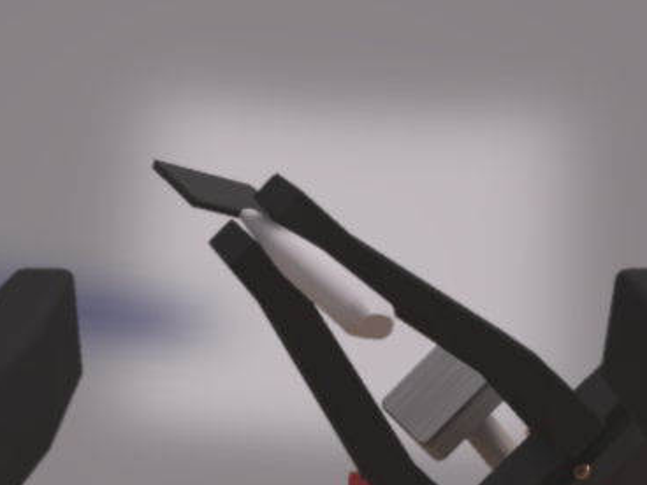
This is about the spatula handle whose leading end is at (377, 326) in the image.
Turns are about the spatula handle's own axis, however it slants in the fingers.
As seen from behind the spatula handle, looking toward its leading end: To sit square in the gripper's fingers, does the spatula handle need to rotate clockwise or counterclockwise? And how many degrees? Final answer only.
29° counterclockwise
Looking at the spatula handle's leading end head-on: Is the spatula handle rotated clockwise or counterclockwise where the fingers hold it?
Counterclockwise
